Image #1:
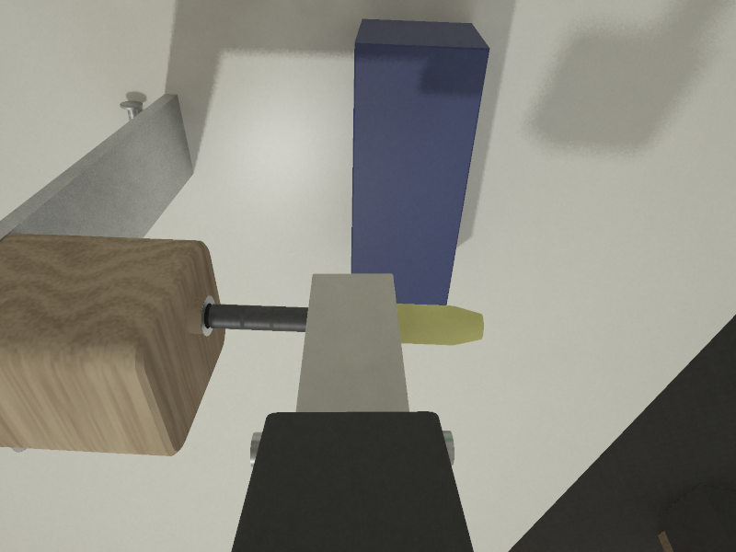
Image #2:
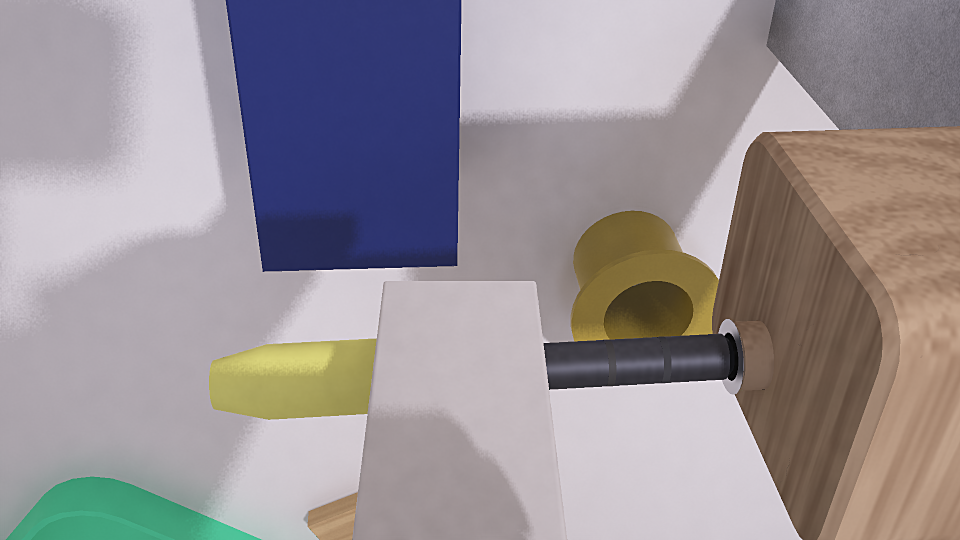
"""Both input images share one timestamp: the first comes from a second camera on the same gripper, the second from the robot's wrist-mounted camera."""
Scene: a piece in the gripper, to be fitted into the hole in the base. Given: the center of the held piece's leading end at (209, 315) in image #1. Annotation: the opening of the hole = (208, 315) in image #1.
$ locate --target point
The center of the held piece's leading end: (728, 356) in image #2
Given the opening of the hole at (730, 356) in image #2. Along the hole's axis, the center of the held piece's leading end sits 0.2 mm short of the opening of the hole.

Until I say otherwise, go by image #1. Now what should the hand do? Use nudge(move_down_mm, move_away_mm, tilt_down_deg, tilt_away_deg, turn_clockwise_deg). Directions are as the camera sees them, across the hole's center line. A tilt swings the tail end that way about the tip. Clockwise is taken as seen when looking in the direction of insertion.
nudge(0.0, -0.1, 0, 0, 0)
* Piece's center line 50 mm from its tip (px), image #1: (402, 323)
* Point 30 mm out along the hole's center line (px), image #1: (324, 321)
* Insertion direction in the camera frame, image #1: [-1.00, -0.04, 0.04]
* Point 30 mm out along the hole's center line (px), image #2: (514, 367)
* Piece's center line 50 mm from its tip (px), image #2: (364, 376)
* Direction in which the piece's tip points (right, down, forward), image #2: [1.00, -0.05, 0.07]
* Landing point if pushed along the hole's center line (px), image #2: (730, 356)
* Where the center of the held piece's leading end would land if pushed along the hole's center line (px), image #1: (208, 315)
